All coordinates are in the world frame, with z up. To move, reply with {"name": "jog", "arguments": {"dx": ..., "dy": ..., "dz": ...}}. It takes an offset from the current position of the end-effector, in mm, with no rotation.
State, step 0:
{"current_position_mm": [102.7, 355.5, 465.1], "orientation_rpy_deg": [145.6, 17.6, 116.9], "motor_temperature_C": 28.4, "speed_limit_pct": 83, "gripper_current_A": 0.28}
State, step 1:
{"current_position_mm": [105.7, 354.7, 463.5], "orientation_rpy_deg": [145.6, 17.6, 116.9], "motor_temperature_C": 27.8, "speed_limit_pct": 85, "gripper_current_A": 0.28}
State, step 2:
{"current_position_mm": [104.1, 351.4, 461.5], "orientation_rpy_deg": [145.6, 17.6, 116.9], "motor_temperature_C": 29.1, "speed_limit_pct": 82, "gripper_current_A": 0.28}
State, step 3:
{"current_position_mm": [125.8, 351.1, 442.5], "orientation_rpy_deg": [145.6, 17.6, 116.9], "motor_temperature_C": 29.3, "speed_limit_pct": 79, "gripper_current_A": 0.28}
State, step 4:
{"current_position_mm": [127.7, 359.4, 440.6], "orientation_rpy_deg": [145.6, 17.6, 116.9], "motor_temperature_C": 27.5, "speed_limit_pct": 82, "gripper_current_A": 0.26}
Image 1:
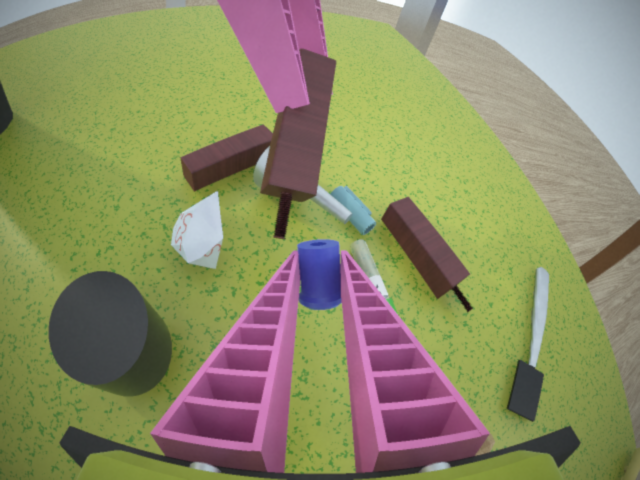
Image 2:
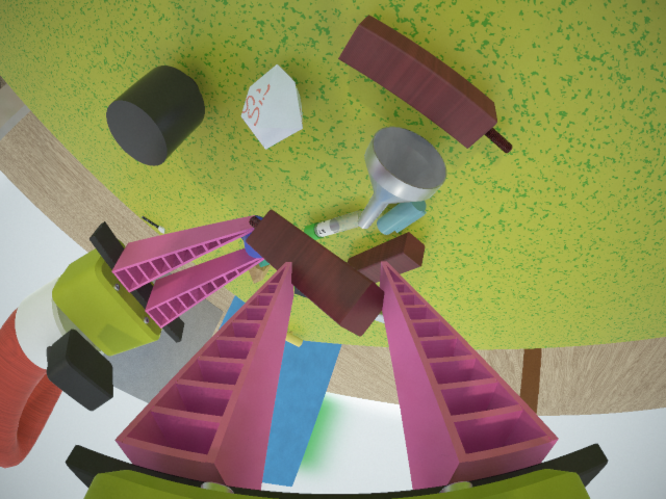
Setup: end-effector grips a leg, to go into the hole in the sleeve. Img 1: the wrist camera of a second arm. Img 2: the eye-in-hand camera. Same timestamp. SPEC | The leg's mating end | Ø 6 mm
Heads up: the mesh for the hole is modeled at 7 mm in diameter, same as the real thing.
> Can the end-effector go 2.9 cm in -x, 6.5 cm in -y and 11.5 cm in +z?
{"name": "jog", "arguments": {"dx": -29.0, "dy": -65.0, "dz": 115.0}}
